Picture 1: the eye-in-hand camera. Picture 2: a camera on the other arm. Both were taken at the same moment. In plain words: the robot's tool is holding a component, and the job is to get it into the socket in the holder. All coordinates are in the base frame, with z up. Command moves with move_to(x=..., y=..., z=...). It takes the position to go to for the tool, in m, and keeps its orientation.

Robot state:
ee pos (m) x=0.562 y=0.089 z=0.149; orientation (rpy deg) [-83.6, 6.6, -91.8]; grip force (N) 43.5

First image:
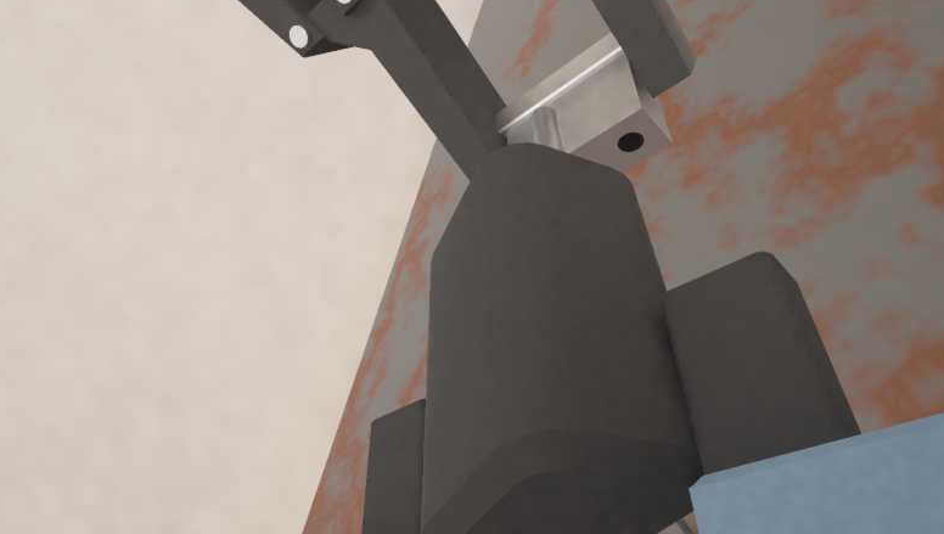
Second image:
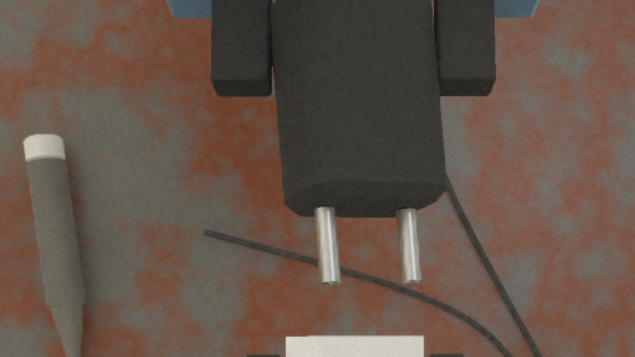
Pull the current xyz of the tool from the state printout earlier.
x=0.562 y=0.089 z=0.149
